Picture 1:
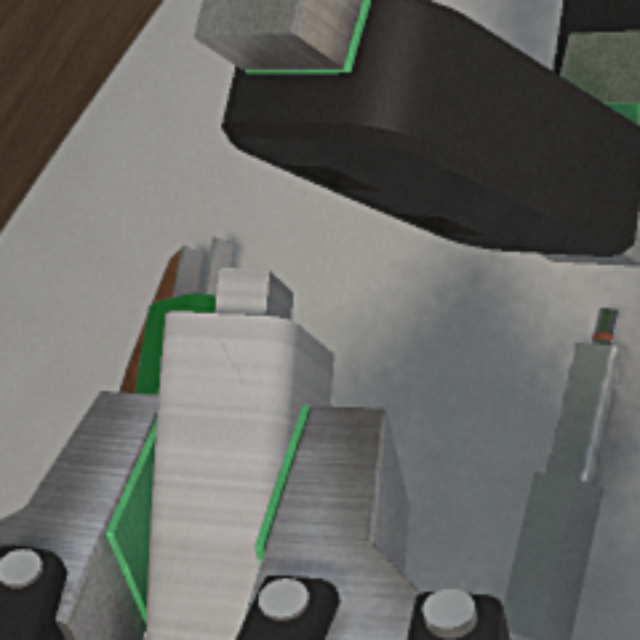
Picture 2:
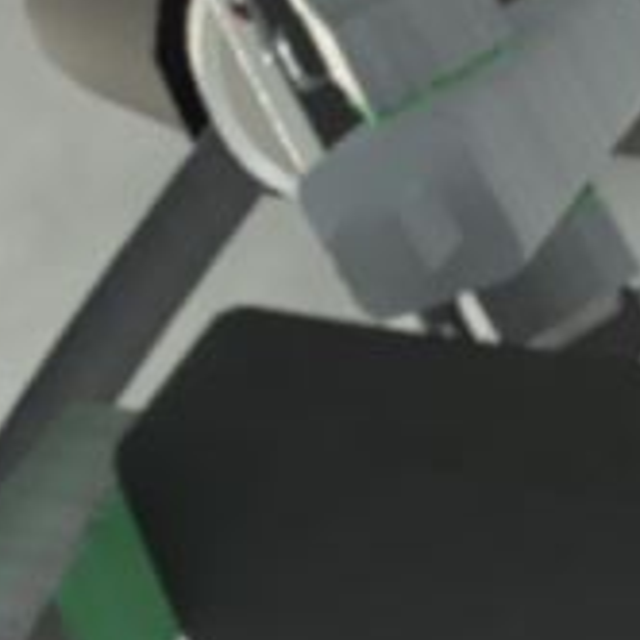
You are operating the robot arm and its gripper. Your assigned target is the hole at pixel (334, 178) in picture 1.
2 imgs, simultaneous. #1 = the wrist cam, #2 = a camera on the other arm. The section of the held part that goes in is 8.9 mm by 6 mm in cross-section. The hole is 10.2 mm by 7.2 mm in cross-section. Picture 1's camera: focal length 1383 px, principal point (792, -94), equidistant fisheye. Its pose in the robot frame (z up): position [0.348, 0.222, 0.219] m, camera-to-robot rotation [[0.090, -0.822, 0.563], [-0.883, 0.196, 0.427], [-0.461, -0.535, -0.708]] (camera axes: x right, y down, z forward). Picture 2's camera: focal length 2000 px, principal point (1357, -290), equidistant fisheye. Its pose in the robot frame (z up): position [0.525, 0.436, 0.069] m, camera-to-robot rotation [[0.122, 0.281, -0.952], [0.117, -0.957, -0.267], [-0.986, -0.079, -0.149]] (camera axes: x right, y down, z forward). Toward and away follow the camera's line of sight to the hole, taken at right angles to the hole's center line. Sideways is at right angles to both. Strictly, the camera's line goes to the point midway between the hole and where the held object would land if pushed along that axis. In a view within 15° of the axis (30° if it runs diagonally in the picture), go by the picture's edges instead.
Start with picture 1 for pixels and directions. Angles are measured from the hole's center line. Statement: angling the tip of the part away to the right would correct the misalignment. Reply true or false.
true
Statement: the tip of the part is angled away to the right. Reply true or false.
false
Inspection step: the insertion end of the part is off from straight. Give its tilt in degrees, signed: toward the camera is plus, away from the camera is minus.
-9°
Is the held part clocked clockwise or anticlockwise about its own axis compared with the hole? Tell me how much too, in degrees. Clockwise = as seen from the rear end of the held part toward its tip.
24° clockwise
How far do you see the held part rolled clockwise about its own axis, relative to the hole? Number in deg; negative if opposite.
24
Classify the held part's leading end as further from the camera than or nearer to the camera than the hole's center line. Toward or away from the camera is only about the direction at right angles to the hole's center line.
nearer
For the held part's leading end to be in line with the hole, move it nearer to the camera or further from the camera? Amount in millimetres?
5 mm further
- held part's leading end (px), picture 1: (257, 279)
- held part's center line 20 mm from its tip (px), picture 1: (243, 455)
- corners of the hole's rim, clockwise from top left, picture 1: (284, 165), (328, 167), (383, 191), (339, 189)
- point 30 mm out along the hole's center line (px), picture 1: (288, 428)
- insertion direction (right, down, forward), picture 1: [0.10, -0.90, 0.42]
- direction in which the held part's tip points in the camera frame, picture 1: [-0.04, -0.86, 0.52]
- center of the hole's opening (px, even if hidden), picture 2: (393, 387)
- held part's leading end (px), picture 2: (376, 256)
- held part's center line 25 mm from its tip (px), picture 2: (485, 142)
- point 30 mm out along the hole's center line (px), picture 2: (531, 176)
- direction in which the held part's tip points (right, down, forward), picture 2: [0.02, 0.19, -0.98]
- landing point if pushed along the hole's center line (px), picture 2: (303, 360)
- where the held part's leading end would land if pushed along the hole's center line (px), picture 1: (282, 158)
